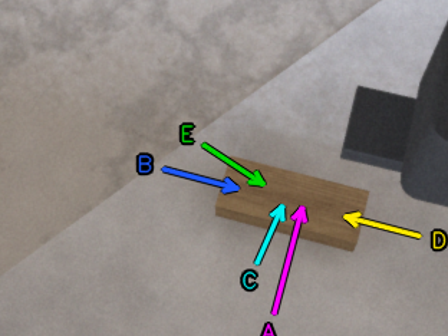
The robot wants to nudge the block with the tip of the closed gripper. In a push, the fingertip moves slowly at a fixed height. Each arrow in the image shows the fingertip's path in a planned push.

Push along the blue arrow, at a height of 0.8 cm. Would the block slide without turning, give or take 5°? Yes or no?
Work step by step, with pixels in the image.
The push goes from (164, 169) to (236, 188).
In the image, it goes mostly right.
The center of mass is at (291, 203).
The push's line passes through the center of mass.
Pushing right, through the center of mass, slides it with almost no turn.
Answer: Yes
